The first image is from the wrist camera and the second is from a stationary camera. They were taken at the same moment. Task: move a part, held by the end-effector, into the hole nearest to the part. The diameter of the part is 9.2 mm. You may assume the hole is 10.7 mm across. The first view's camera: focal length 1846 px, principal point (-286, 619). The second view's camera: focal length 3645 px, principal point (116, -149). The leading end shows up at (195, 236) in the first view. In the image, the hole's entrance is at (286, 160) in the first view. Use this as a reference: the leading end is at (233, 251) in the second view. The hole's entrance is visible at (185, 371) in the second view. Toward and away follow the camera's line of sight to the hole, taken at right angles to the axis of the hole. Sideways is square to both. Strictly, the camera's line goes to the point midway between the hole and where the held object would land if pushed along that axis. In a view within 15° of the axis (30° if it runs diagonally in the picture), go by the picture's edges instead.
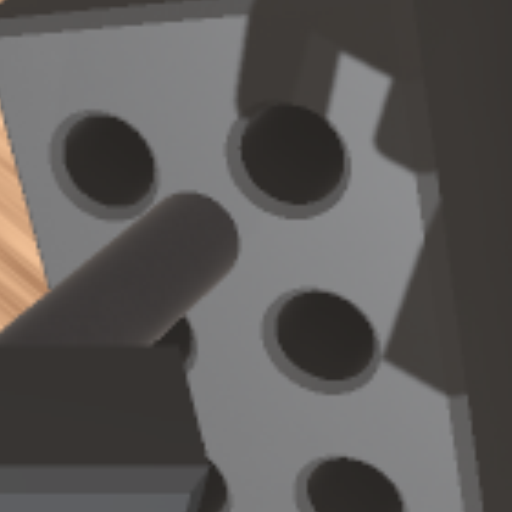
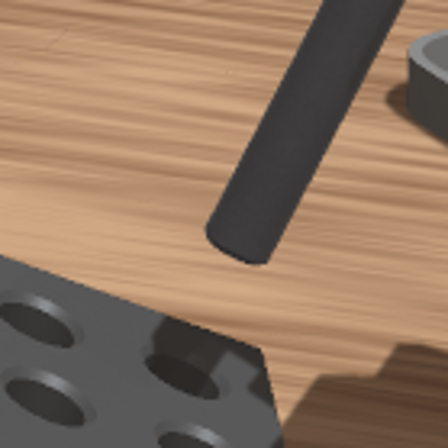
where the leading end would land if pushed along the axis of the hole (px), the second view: (178, 364)
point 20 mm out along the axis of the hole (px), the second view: (249, 240)
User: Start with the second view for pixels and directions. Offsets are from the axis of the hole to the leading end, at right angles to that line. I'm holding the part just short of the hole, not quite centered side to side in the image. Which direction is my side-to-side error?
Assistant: Leftward.
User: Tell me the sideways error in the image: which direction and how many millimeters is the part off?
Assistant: Left, 1.2 mm
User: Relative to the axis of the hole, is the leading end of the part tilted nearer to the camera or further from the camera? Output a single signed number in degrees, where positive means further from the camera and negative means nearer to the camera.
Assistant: -9
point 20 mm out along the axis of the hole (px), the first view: (193, 263)
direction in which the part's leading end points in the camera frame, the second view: [-0.45, 0.88, 0.13]
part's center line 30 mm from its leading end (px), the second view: (341, 44)
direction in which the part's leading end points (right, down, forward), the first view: [0.58, -0.49, 0.65]
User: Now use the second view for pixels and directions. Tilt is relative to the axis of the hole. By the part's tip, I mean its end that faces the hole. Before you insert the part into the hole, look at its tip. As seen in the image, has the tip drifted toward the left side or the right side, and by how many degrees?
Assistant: The left side, 2 degrees
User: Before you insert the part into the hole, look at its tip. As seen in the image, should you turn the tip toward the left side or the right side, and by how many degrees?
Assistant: The right side, 2 degrees
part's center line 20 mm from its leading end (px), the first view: (99, 319)
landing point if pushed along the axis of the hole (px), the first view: (275, 149)
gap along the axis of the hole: 17.3 mm
